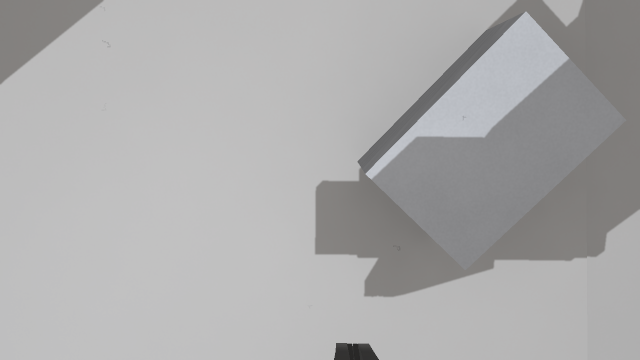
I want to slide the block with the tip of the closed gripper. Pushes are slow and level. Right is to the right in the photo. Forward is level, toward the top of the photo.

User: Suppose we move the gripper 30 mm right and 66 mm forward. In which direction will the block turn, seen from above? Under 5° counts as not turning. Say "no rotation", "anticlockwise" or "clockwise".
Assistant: clockwise

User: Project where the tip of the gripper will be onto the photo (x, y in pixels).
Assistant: [462, 135]

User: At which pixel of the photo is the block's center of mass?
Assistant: [476, 143]

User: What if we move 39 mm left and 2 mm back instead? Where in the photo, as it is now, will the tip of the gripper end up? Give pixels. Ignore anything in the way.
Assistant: [224, 355]

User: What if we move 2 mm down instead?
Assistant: [351, 347]
